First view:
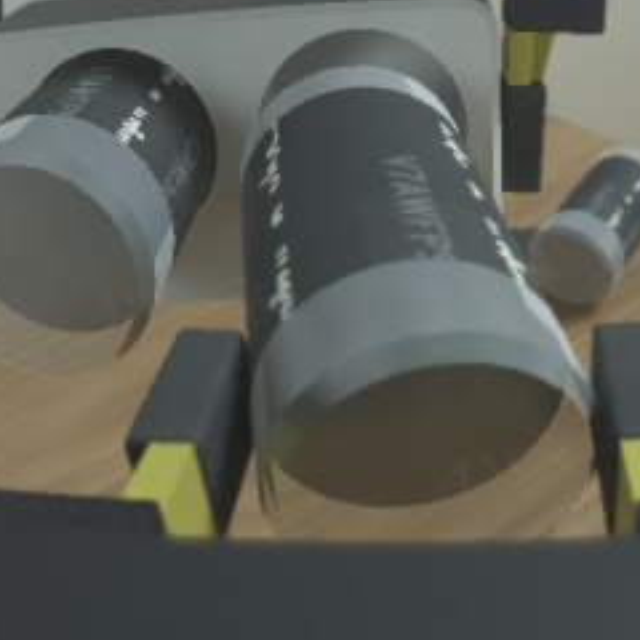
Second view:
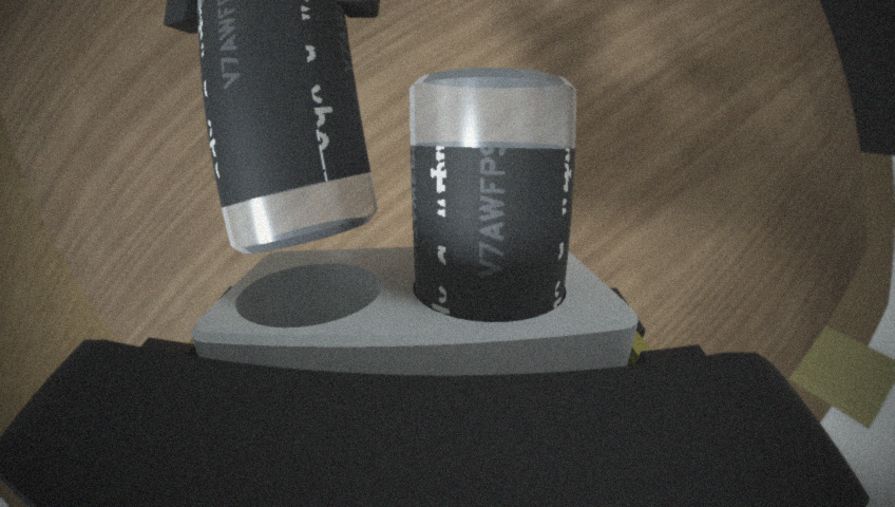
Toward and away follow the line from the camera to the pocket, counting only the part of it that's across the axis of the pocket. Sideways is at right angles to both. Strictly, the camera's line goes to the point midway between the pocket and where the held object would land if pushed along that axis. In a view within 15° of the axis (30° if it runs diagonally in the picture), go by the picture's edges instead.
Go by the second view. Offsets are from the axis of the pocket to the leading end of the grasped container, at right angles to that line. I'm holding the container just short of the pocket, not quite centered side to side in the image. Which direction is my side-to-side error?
Rightward.

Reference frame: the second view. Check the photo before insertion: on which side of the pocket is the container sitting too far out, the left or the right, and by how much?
The right, 1.4 mm

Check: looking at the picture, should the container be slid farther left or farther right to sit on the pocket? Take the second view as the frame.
Farther left

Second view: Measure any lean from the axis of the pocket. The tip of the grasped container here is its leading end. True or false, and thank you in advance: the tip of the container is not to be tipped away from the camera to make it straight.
False

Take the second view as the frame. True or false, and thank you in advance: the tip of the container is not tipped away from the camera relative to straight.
True

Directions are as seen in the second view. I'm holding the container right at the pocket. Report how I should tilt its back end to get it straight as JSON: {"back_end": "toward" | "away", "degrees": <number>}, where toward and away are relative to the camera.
{"back_end": "toward", "degrees": 7.9}

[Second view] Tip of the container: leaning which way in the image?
Right

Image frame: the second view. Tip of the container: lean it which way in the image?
Left
